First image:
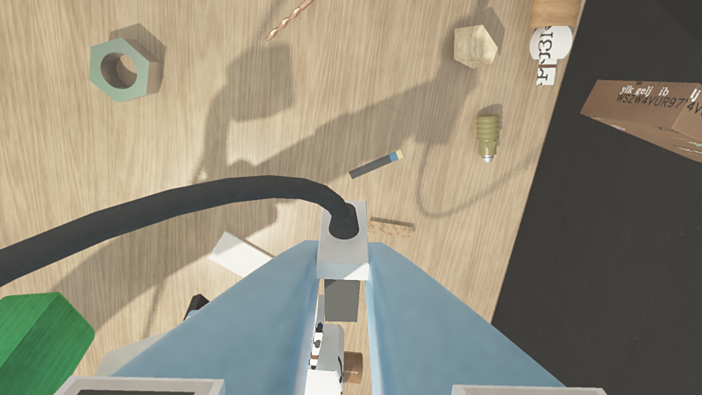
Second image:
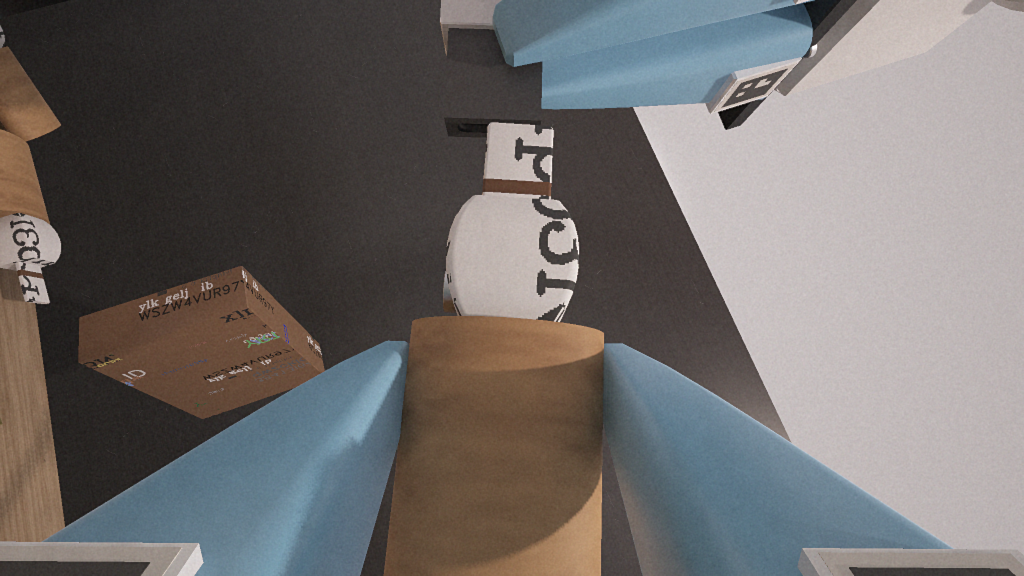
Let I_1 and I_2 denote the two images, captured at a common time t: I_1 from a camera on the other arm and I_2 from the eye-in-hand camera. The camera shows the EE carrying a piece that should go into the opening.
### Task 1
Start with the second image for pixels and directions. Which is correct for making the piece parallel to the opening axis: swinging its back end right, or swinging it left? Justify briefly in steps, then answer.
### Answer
Leading end at (520, 127)
50 mm back along its center line: (503, 393)
If it were straight, that would be at (513, 395)
The difference has a component of 10.4 px left
At about 5.89 px/mm, that's 10.4 / 5.89 = 1.8 mm
Its back end leans asin(1.8 / 50) = 2° that way, so its leading end points right
Answer: Right

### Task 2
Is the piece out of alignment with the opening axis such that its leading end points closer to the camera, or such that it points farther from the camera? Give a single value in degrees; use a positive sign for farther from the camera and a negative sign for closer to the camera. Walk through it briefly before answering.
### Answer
If it were straight, the piece would be seen about 64° from end-on
It's seen about 58° from end-on
Its back end leans 64 - 58 = 6° closer to the camera, so its leading end points farther from the camera
Answer: 6

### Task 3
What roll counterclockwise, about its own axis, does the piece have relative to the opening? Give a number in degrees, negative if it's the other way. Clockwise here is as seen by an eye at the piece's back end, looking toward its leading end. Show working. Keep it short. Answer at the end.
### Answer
Across its leading end, its midline runs from (489, 125) to (551, 129)
Matched to the opening, that would run from (489, 125) to (551, 129)
So it's rolled about 0°
Answer: 0

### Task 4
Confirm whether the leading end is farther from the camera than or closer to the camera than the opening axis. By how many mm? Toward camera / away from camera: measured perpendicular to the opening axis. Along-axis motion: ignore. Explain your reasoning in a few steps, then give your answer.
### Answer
The second image: leading end at (520, 127), opening at (493, 128)
The first image: leading end at (320, 312), opening at (341, 292)
Let g be the gap along the axis, d the offset away from the second image's camera, and s the offset to the right in the second image
s ≈ 5.4 mm
In the second image it looks -0.5 mm out along the axis: 0.9 g + 0.43 d - 0.01 s = -0.5
In the first image it looks -5.6 mm across the axis (right is positive): 1.0 d + 0.01 s = -5.6
Solving: g = 2.2 mm, d = -5.7 mm
Answer: Closer, 5.7 mm

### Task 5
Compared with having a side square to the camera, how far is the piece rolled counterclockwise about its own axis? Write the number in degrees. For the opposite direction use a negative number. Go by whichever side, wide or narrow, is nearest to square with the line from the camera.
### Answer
0

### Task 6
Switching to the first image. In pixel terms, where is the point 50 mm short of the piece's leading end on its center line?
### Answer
(307, 388)

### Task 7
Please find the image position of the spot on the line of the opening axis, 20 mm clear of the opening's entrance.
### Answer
(340, 331)

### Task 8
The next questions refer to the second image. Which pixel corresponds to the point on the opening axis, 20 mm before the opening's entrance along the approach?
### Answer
(489, 225)

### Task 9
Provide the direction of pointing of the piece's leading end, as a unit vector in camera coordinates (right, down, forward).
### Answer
[0.06, -0.96, 0.28]

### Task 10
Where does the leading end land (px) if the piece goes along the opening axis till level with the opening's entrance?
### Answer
(521, 116)

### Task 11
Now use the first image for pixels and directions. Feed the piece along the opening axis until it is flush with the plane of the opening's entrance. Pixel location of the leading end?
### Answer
(320, 308)
